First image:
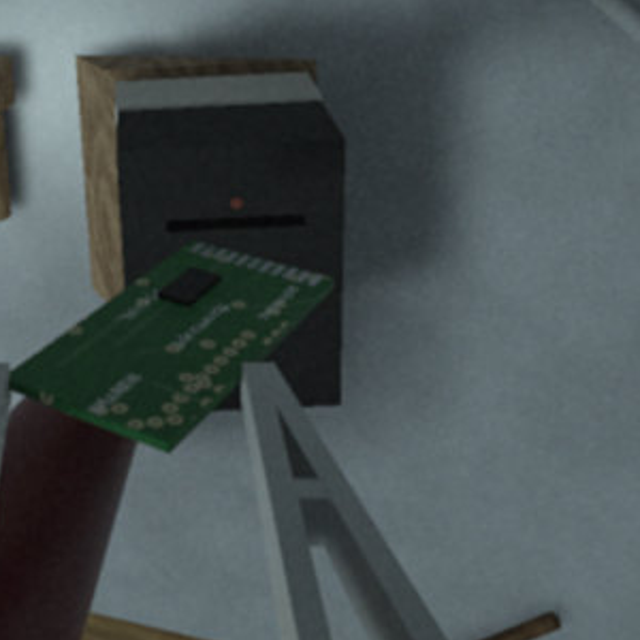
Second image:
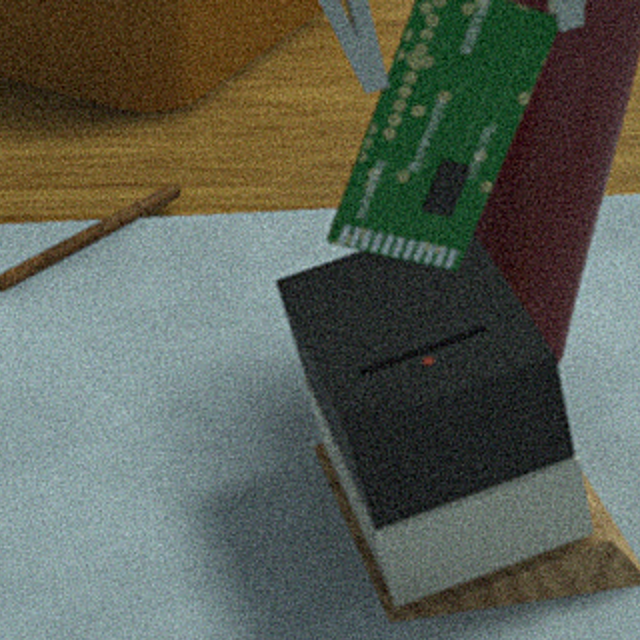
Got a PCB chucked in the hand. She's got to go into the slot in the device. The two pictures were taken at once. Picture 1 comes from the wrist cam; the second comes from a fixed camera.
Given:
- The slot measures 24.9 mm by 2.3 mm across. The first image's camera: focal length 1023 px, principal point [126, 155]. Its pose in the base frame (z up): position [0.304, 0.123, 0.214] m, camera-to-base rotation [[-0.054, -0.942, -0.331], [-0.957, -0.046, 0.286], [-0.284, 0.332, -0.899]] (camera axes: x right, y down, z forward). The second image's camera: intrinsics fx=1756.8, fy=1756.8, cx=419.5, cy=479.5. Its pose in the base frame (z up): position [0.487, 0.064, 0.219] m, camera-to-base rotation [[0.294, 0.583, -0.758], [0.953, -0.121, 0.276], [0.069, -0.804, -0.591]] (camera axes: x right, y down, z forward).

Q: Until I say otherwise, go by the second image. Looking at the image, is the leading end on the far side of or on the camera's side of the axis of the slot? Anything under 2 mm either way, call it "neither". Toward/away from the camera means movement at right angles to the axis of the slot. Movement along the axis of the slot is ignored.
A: camera's side
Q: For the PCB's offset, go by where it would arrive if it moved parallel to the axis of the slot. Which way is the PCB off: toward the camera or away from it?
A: Toward the camera, 4 mm.
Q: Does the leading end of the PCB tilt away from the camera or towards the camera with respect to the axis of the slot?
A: towards
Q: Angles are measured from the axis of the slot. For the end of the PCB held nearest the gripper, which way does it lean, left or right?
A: right
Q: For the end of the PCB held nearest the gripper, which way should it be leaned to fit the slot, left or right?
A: left
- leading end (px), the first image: [261, 263]
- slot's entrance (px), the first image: [236, 223]
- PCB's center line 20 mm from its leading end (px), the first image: [196, 317]
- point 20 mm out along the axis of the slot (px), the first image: [249, 272]
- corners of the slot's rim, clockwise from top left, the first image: [166, 220], [307, 213], [307, 225], [167, 232]
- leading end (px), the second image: [392, 255]
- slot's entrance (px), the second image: [422, 351]
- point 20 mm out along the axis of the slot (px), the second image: [399, 261]
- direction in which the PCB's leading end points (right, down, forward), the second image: [-0.35, 0.80, 0.49]
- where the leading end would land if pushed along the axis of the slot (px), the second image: [420, 363]
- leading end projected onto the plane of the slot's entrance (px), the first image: [244, 204]
